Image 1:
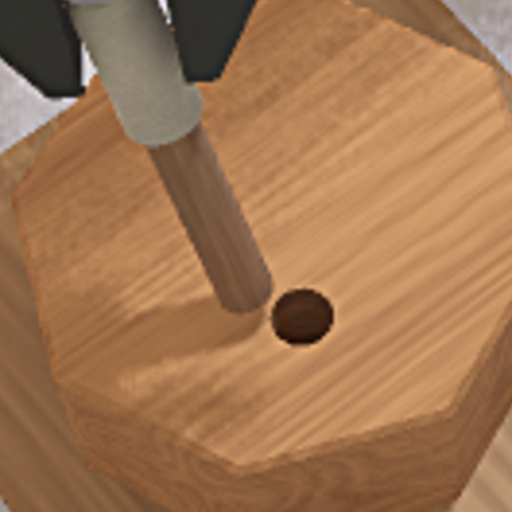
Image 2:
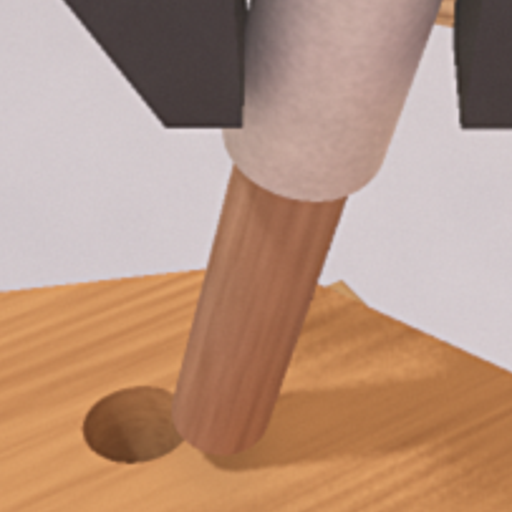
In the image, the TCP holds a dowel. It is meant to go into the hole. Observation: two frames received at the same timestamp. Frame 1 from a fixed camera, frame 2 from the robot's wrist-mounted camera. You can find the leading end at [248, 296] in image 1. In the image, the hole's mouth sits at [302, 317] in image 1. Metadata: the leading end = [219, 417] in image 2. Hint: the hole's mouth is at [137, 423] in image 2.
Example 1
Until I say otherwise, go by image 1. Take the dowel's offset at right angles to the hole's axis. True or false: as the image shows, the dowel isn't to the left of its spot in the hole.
False
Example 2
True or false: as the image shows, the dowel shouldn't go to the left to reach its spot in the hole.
True
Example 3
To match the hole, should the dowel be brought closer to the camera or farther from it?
Closer
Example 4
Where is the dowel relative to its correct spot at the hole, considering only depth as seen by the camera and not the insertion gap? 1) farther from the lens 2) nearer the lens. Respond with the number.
1
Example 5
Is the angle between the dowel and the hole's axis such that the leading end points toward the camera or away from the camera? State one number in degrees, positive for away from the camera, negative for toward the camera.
-16
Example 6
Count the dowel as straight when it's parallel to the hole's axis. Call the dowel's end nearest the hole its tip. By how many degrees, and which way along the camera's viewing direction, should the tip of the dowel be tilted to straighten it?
16° away from the camera
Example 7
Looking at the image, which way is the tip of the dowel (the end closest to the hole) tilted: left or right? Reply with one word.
right
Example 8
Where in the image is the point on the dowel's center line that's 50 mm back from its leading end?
[157, 100]
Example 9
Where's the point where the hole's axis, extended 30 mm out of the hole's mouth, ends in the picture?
[288, 238]
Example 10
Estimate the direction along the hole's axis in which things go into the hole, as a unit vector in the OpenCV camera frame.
[0.04, 0.46, 0.89]
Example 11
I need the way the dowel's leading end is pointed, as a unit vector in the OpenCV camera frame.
[0.25, 0.65, 0.72]
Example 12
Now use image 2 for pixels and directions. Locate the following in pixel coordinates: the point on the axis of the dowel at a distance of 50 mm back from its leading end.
[312, 108]
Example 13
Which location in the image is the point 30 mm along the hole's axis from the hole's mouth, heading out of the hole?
[119, 196]
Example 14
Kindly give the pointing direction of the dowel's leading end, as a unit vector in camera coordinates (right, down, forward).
[-0.28, 0.64, 0.71]
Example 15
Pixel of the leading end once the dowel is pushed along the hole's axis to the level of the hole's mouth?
[220, 445]
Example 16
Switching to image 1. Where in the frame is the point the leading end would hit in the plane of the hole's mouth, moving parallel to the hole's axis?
[250, 306]
